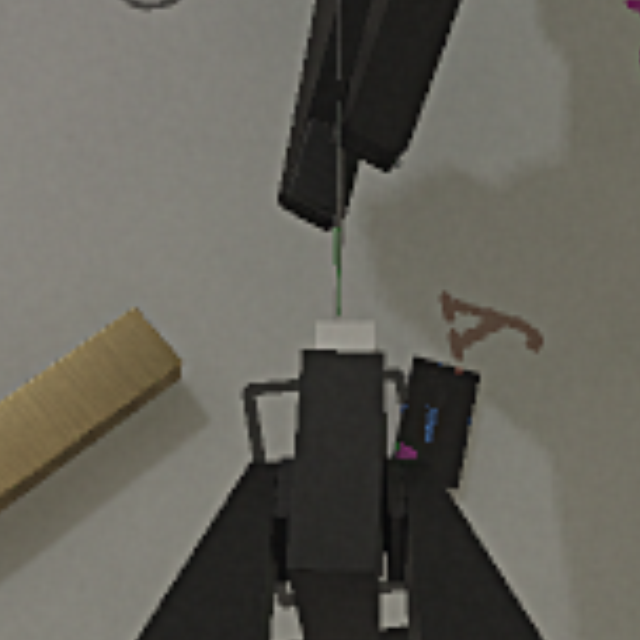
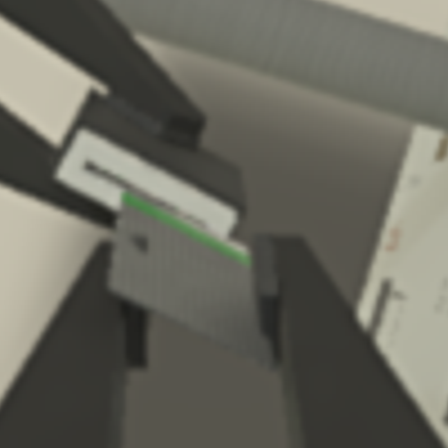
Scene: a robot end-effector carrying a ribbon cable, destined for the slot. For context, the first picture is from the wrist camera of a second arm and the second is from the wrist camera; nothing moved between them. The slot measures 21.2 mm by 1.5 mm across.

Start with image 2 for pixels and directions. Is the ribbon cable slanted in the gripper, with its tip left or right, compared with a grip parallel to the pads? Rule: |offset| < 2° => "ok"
ok
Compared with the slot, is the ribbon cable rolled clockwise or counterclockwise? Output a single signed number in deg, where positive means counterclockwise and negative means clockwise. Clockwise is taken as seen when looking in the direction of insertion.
1
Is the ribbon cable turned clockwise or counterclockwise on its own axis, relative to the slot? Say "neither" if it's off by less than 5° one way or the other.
neither
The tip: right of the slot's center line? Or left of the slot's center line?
right
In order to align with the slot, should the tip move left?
yes
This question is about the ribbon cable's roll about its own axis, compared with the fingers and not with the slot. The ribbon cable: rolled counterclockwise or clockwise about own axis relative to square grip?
clockwise
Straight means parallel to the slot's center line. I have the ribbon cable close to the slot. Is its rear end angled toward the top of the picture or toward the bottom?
Top
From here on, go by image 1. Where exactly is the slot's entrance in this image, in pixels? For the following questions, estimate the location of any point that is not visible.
[349, 372]
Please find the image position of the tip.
[337, 326]
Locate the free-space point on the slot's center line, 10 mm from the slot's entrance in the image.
[353, 309]
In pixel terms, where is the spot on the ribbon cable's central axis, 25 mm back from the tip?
[339, 184]
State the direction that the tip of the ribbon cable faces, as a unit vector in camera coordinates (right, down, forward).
[-0.01, 0.92, -0.40]
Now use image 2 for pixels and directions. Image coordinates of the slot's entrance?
[146, 198]
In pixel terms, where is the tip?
[184, 218]
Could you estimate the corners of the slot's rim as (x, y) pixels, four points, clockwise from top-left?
[87, 161], [209, 226], [205, 235], [82, 169]
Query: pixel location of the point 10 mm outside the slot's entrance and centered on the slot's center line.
[144, 215]
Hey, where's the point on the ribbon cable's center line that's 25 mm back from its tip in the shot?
[188, 262]
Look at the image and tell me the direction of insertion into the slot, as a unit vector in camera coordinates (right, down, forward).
[-0.02, -0.27, 0.96]
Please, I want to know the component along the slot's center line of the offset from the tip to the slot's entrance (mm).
10.3
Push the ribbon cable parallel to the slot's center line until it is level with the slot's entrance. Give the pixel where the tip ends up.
[184, 200]
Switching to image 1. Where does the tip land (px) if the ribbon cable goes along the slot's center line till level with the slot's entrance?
[333, 389]
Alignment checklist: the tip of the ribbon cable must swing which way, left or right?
left
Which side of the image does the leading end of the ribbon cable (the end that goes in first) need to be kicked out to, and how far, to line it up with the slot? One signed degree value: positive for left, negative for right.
2°
